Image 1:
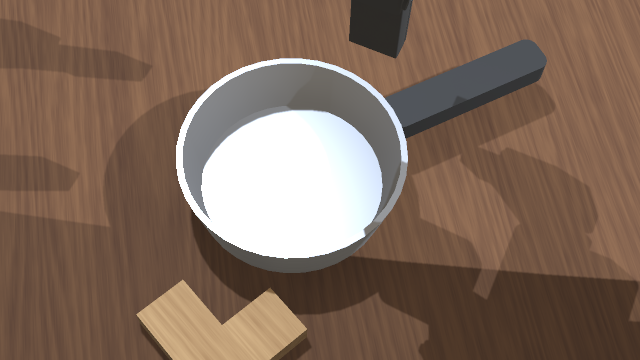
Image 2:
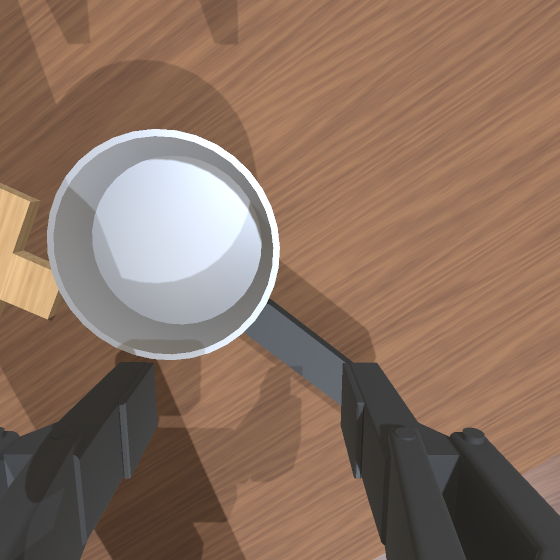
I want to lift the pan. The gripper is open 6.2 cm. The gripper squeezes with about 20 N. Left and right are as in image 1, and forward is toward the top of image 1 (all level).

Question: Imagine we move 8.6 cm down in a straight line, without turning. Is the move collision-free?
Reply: Yes.
